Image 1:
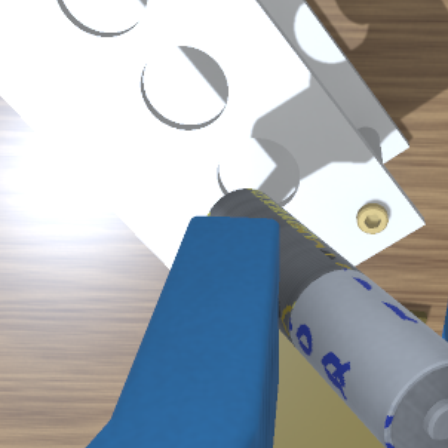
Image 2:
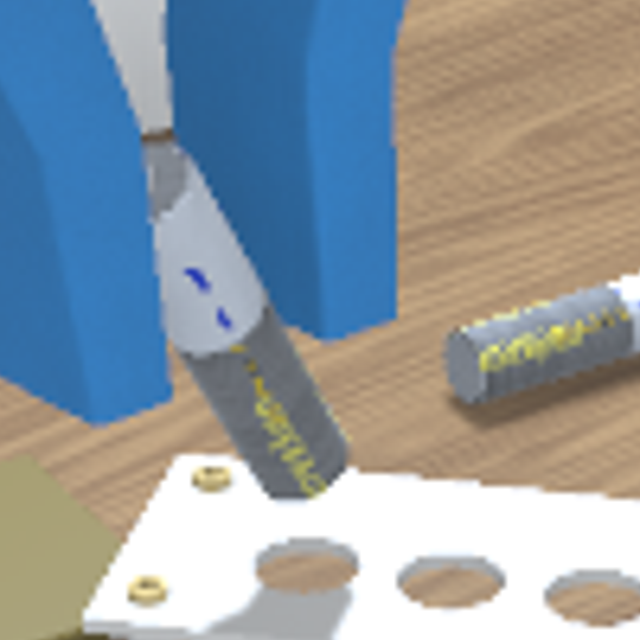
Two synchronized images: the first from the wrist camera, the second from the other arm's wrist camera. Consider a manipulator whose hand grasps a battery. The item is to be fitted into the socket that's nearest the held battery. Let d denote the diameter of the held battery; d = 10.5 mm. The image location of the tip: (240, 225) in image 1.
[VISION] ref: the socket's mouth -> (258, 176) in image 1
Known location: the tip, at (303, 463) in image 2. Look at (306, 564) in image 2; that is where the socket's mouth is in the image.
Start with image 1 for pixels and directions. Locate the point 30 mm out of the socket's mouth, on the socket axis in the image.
(237, 300)
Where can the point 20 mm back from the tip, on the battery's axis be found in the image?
(310, 292)
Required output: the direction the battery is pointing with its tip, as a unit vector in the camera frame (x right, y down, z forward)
[-0.44, -0.39, 0.81]
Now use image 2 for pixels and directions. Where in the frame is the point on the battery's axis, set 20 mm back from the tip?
(234, 345)
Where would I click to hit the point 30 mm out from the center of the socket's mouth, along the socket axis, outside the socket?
(296, 307)
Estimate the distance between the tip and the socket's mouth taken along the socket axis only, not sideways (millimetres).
10.9
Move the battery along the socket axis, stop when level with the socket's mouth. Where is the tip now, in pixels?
(307, 553)
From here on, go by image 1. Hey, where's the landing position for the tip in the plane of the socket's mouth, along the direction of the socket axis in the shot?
(248, 187)
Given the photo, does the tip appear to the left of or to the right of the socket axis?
left
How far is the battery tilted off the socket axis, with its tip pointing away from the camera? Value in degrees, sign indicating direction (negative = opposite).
+11.6
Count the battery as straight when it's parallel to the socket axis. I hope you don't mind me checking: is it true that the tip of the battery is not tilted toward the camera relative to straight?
Yes
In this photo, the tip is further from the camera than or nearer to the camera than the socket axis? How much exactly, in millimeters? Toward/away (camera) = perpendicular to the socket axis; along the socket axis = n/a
2.0 mm further
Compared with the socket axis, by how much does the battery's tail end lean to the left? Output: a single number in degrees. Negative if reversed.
-26.5
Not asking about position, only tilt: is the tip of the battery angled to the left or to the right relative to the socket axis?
left
